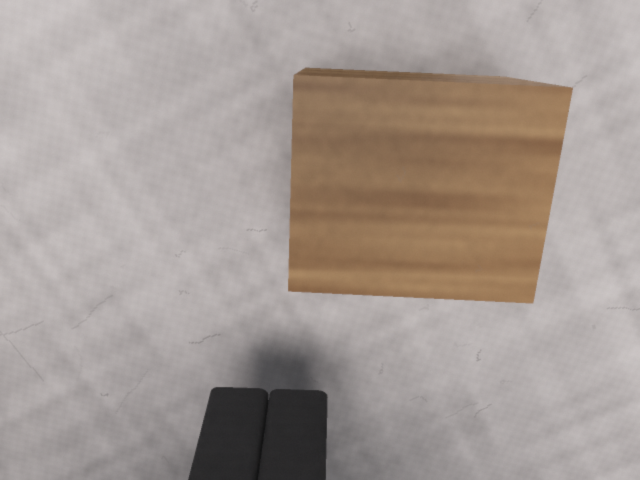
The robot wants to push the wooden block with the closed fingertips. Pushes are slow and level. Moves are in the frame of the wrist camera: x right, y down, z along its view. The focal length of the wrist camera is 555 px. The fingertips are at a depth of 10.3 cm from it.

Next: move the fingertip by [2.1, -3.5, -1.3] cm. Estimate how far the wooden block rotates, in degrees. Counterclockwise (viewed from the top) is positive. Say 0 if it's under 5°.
0
